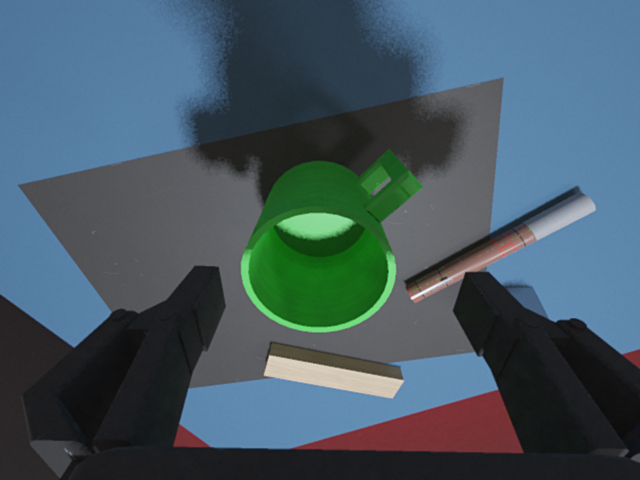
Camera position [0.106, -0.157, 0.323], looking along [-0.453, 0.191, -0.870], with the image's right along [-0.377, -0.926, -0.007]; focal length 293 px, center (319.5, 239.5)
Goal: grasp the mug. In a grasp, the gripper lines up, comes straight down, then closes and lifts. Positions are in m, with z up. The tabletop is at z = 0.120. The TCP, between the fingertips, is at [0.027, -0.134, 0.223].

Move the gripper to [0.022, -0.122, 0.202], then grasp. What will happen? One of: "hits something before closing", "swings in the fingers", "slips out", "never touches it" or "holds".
never touches it

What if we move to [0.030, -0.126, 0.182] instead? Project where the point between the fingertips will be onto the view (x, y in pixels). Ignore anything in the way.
[322, 244]

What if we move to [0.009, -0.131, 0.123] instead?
[338, 224]

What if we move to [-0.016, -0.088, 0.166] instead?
[296, 302]

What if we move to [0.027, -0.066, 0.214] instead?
[214, 317]

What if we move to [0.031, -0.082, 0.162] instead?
[257, 249]

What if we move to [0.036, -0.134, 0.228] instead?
[334, 282]

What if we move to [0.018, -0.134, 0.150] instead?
[339, 230]

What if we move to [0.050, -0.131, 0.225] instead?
[313, 254]
